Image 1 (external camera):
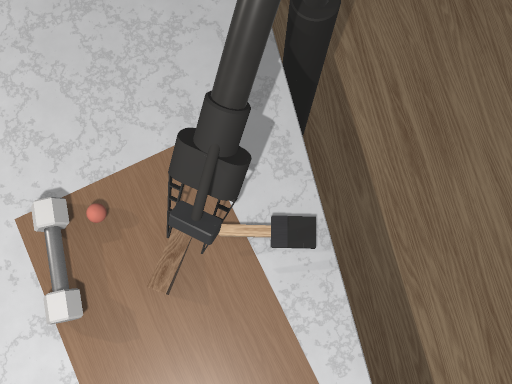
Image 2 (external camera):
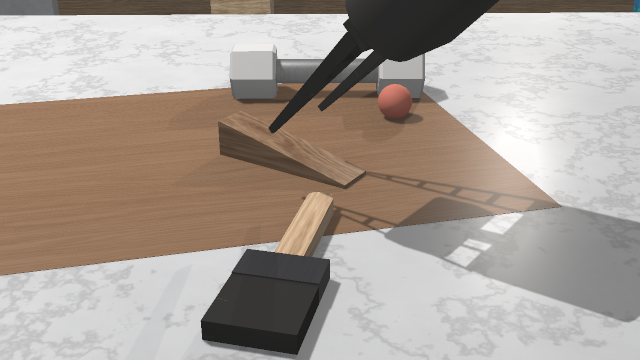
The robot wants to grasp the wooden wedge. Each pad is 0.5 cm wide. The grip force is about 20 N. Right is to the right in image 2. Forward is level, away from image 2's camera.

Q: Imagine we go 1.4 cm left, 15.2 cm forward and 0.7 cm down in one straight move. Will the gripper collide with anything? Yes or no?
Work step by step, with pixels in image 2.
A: Path of the gripper's tip: [297, 118] to [286, 69]
Height above the table: 4.7 cm to 4.0 cm
Nothing is in the way.
Answer: No
